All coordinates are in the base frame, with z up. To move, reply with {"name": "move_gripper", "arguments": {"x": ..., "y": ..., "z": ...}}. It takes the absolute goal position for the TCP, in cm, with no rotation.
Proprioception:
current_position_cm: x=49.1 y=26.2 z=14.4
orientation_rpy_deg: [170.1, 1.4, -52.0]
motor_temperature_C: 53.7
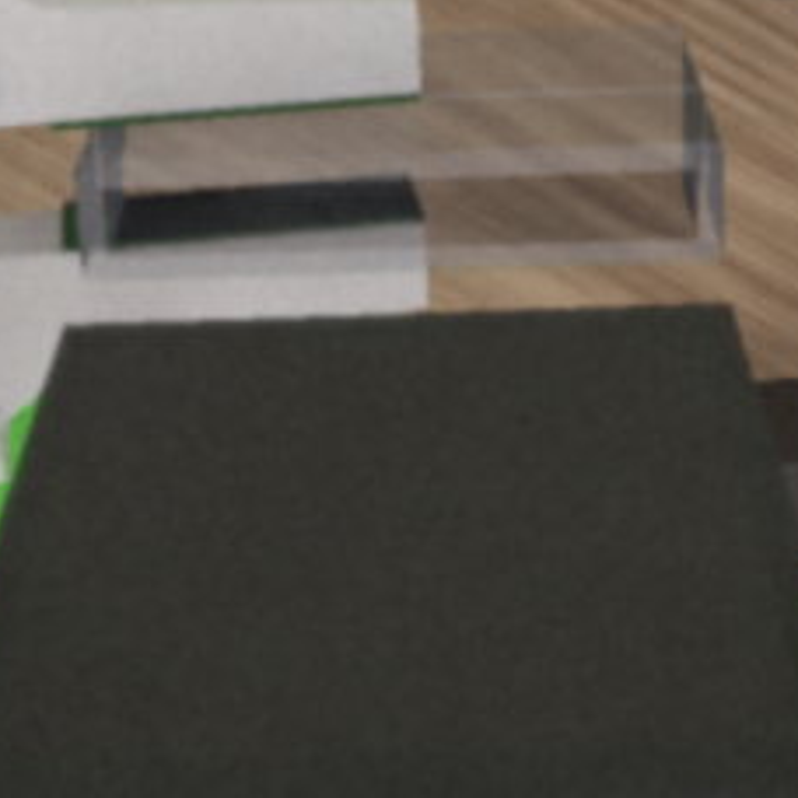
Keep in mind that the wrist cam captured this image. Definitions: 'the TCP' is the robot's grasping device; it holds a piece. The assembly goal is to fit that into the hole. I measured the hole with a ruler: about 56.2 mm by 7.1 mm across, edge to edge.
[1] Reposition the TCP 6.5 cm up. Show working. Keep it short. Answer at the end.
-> Now at x=49.1 y=26.2 z=14.4
Move by x=0.0 y=0.0 z=6.5
x: 49.1 + 0.0 = 49.1
y: 26.2 + 0.0 = 26.2
z: 14.4 + 6.5 = 20.9
So: {"name": "move_gripper", "arguments": {"x": 49.1, "y": 26.2, "z": 20.9}}
